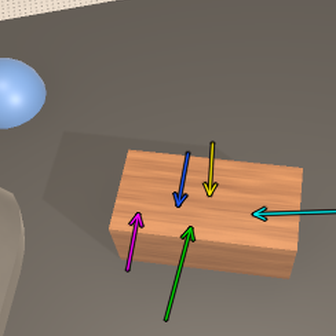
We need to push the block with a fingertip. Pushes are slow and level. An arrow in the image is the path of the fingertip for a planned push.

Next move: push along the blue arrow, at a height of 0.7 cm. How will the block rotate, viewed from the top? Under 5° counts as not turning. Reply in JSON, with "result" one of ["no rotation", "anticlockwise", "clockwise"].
{"result": "anticlockwise"}
